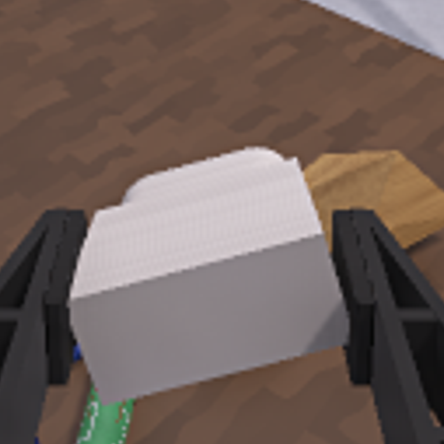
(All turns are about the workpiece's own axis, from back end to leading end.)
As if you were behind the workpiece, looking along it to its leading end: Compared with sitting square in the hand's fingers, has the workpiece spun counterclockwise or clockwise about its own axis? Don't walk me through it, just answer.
Counterclockwise
